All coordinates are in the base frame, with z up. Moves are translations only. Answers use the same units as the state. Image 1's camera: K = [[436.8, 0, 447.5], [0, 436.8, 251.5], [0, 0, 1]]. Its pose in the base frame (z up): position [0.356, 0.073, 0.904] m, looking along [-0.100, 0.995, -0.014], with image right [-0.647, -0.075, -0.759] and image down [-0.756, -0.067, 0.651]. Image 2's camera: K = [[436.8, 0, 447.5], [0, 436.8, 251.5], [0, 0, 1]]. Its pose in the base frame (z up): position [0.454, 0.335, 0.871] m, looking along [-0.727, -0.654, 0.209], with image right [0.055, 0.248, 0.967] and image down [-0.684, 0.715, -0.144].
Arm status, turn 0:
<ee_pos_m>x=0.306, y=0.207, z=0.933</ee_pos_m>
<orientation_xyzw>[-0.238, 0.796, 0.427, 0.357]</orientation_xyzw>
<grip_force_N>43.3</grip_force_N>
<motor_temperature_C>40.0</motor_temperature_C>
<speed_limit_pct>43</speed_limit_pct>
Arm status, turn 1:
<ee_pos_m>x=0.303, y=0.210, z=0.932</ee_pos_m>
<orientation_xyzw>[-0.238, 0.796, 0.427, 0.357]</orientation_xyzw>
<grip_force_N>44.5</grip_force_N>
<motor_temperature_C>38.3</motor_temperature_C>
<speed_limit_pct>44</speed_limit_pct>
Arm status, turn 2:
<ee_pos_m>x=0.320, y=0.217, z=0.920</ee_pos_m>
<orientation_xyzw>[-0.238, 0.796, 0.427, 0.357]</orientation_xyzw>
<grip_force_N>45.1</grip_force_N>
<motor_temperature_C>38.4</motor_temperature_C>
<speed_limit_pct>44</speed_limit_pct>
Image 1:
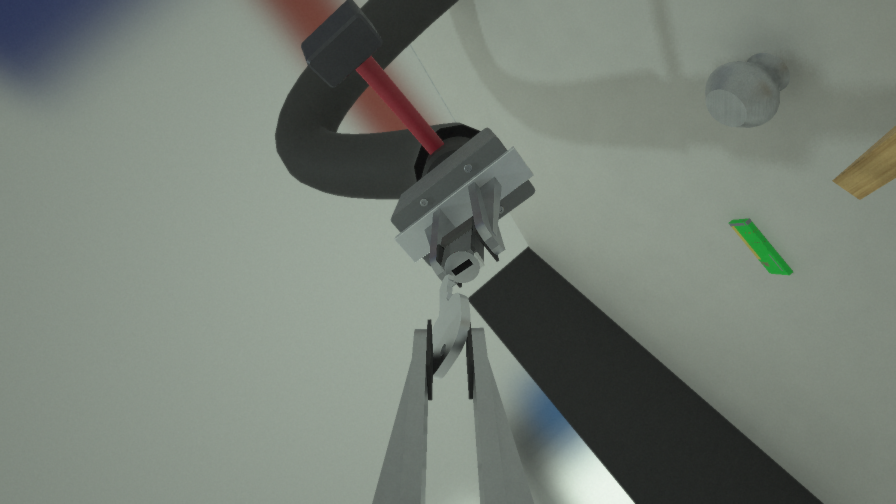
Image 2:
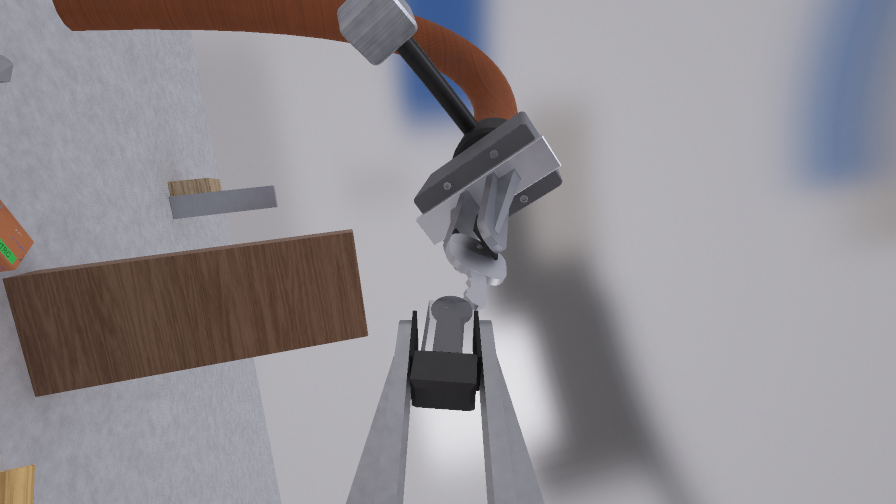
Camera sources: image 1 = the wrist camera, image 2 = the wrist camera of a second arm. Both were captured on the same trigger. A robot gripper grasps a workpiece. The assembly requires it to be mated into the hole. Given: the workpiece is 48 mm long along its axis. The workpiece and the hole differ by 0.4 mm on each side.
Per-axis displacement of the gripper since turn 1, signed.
x=0.017, y=0.007, z=-0.012
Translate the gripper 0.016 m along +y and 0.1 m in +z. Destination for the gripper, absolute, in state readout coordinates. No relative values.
x=0.320, y=0.233, z=1.020
